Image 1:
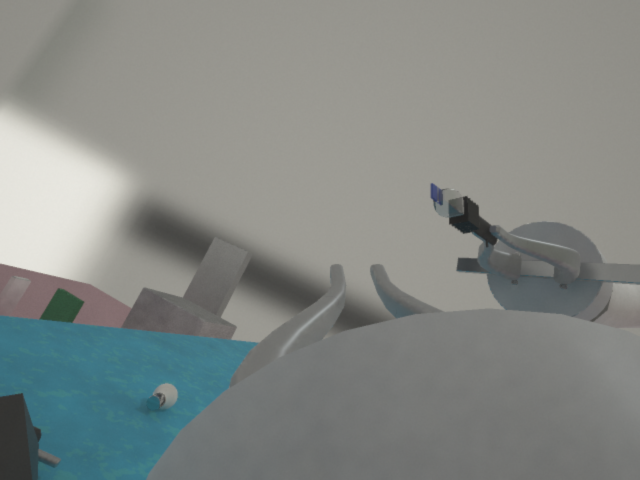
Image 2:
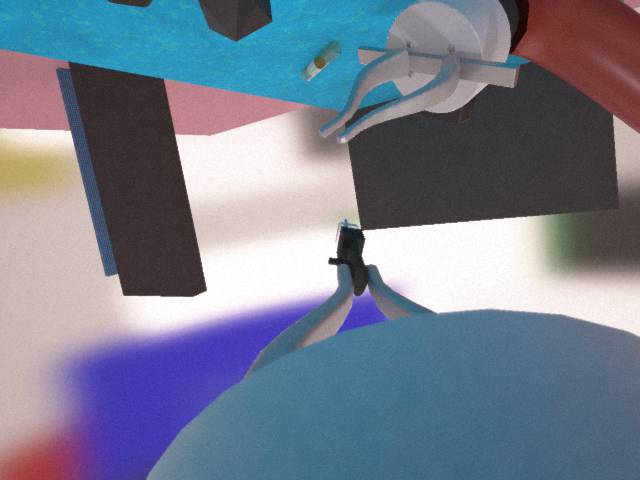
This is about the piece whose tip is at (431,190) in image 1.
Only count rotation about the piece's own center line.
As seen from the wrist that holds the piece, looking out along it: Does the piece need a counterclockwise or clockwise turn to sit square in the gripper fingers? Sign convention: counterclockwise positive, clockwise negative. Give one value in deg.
10
